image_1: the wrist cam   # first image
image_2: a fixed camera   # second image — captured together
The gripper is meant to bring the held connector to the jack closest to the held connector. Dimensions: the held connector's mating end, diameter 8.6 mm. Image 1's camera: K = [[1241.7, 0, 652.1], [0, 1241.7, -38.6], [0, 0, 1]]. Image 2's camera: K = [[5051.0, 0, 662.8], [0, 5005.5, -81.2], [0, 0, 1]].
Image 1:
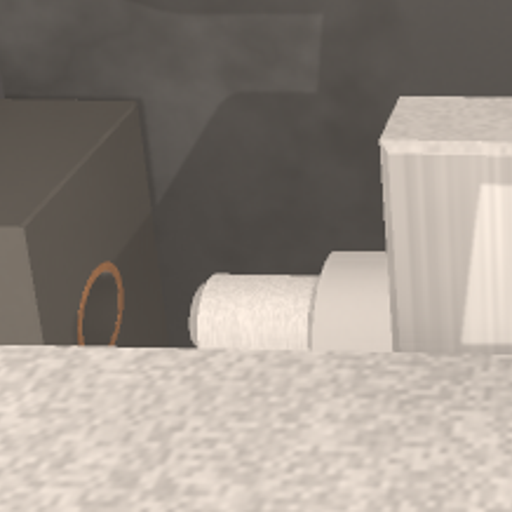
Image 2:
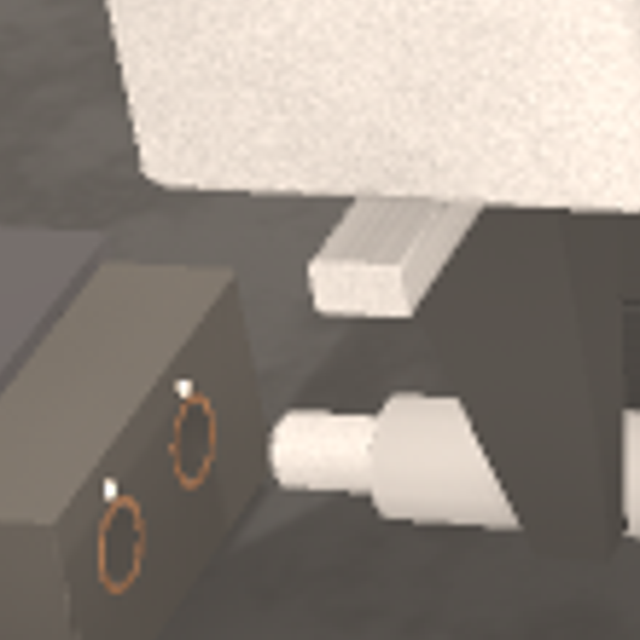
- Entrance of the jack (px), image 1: [101, 313]
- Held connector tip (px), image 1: [199, 314]
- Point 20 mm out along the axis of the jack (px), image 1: [287, 317]
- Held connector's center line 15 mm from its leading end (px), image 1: [339, 317]
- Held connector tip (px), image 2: [279, 448]
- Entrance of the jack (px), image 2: [193, 441]
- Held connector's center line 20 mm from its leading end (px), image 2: [444, 460]
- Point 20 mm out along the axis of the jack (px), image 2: [356, 453]
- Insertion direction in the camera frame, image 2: [-0.94, -0.03, 0.34]
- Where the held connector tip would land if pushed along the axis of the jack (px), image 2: [193, 442]
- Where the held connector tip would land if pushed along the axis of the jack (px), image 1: [101, 312]
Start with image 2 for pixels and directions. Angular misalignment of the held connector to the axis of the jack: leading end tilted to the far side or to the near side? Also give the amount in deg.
0 degrees
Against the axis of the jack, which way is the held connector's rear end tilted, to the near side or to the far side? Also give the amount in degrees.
0 degrees
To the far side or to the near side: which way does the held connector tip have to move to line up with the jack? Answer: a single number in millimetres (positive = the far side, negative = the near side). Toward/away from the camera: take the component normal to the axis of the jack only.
-0.1
